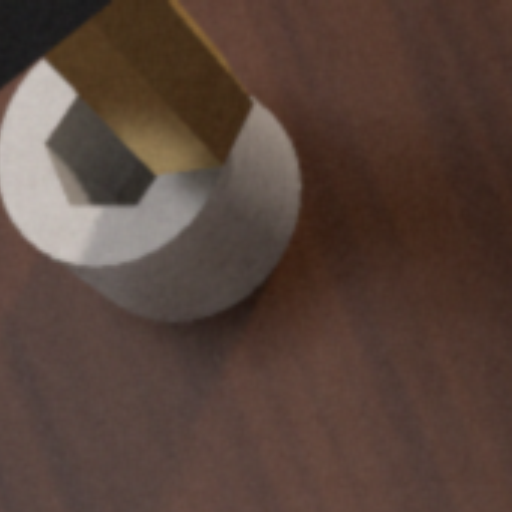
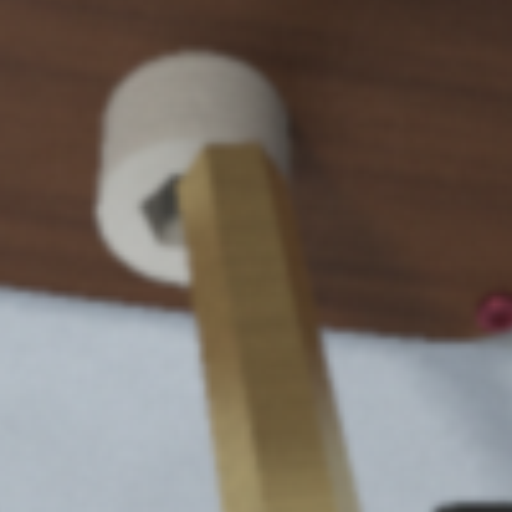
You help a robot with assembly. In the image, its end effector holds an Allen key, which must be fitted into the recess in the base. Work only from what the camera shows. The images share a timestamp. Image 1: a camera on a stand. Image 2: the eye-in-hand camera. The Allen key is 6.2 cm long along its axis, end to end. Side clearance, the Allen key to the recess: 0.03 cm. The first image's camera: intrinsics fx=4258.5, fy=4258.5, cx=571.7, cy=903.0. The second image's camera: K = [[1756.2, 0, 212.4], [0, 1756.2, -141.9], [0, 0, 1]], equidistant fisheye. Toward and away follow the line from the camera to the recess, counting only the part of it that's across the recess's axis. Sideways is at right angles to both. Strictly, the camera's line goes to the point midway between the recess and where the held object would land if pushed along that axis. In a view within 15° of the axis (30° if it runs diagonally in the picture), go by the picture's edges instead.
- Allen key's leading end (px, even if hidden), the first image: [189, 114]
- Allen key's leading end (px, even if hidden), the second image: [231, 178]
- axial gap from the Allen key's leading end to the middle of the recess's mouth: 0.002 m

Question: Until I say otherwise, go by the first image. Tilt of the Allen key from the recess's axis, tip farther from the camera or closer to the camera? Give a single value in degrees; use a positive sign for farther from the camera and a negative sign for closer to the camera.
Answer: 6.6
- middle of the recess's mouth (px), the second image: [194, 213]
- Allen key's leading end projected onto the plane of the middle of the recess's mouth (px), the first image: [201, 125]
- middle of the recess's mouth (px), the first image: [111, 143]

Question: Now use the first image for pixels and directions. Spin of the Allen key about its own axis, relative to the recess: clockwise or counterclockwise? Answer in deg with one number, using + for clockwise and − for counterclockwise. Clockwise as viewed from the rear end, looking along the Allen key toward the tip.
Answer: -9.9
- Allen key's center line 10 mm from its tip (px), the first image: [133, 52]
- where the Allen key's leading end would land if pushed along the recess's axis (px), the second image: [230, 163]

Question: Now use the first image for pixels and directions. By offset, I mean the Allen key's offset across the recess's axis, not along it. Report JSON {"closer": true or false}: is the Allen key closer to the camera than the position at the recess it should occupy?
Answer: {"closer": true}

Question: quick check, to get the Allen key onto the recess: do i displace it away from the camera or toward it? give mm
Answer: away from the camera, 4 mm
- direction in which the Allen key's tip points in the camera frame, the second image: [-0.09, -0.41, 0.91]
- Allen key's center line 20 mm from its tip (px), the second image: [264, 363]

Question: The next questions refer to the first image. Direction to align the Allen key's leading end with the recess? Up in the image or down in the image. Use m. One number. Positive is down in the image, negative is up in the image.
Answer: 0.004

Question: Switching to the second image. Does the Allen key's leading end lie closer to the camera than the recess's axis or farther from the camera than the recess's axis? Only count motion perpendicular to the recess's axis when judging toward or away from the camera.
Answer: closer

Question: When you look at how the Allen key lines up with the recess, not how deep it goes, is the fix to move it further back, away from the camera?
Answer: Yes
